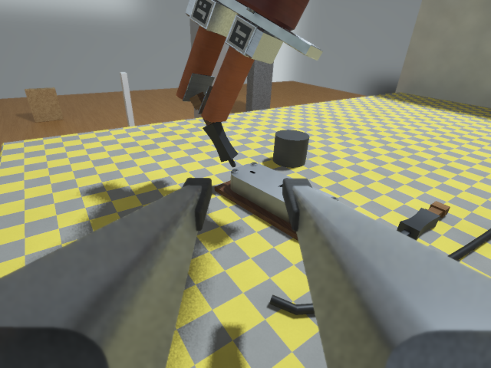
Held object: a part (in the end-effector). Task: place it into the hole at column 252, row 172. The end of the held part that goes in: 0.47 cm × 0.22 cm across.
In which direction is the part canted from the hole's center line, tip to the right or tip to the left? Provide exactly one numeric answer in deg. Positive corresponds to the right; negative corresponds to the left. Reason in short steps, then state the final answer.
Tip at [234, 166]
50 mm back along its center line: [203, 110]
If it were straight, that would be at [235, 104]
The difference has a component of 32.6 px to the left
At about 1.35 px/mm, that's 32.6 / 1.35 = 24.1 mm
Its tail end leans asin(24.1 / 50) = 29° that way, so its tip points to the right
Answer: +29
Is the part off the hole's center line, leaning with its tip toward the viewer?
yes
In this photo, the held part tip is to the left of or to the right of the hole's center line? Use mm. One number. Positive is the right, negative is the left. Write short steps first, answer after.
Tip at [234, 166], hole at [252, 172]
Gap along the axis ≈ 0.9 mm
Pushed straight in, it lands at [234, 167]
Its miss has a component of 18.5 px to the left
Scale that way ≈ 1.24 px/mm
Offset = 18.5 / 1.24 = 14.9 mm
Answer: -14.9
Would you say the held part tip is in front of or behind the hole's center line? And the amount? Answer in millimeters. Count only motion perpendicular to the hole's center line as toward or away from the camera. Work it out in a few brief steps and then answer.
Tip at [234, 166], hole at [252, 172]
Gap along the axis ≈ 0.9 mm
Pushed straight in, it lands at [234, 167]
Its miss has a component of 3.6 px away from the viewer
Scale that way ≈ 0.53 px/mm
Offset = 3.6 / 0.53 = 6.8 mm
Answer: behind, 6.8 mm
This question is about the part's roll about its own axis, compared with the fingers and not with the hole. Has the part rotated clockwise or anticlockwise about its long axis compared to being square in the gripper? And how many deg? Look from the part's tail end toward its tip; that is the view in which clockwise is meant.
Unclear from this view: probably between 24 deg clockwise and 57 deg anticlockwise. I'd look again from closer, or from another side.
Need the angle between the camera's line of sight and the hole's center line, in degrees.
64 deg
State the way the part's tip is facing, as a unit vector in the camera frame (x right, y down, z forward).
[0.44, 0.84, 0.32]
